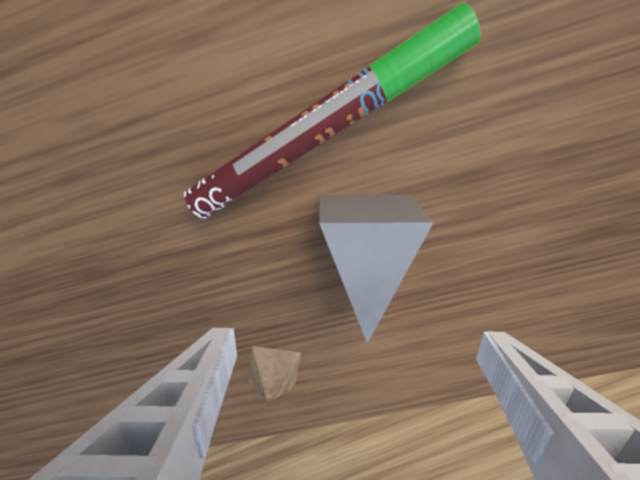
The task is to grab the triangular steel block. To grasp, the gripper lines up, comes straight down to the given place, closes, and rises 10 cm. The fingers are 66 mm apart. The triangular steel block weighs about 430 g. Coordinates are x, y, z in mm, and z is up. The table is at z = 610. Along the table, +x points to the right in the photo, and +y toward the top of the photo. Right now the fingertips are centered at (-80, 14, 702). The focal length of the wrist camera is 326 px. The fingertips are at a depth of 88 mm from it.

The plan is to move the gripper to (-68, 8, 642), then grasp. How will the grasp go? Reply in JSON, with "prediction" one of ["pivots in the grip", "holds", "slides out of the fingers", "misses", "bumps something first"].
{"prediction": "holds"}

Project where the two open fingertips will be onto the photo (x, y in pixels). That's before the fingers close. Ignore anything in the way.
(296, 256) and (445, 258)

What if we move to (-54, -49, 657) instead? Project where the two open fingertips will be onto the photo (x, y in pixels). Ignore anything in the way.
(326, 376) and (464, 378)

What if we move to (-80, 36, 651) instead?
(261, 201) and (434, 203)

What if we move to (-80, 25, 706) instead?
(226, 316) and (496, 320)

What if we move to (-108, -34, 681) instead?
(190, 397) and (358, 400)

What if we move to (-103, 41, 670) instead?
(179, 207) and (382, 210)

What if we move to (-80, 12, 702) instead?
(236, 346) and (478, 350)
